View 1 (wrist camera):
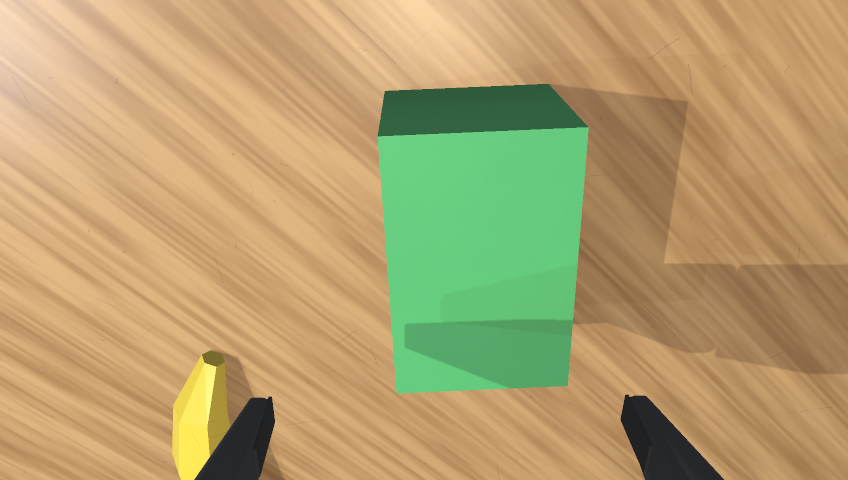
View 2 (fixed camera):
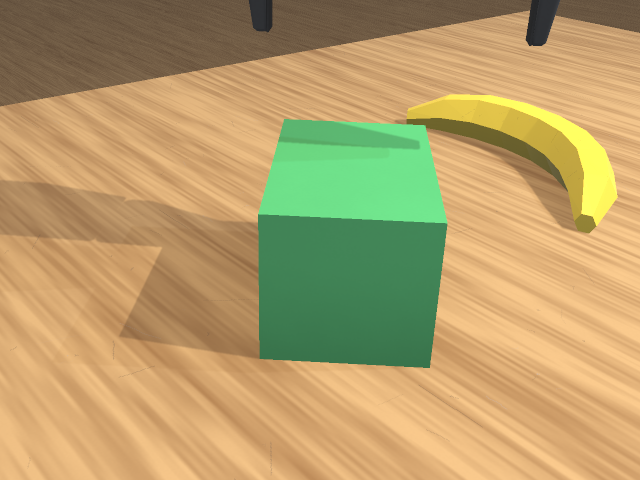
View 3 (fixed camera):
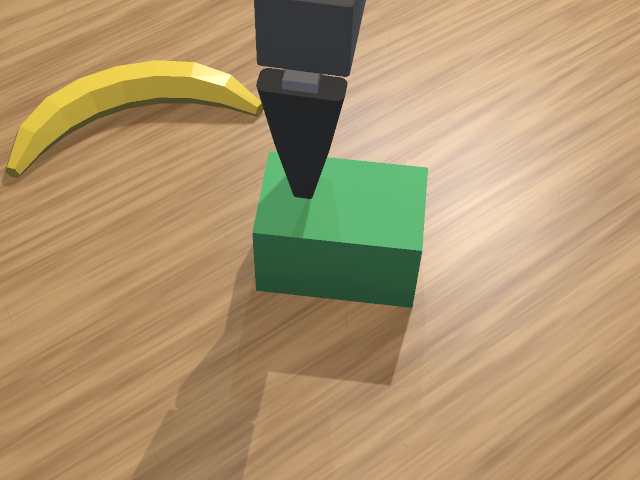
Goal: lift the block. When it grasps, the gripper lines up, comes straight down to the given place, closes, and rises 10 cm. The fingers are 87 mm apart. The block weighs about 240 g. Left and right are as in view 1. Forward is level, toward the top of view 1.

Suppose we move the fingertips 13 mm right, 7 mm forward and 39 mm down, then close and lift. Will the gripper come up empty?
Yes

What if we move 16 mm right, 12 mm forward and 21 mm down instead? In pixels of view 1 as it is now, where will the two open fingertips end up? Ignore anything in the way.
(344, 322) and (664, 321)

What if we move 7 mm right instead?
(301, 408) and (649, 406)
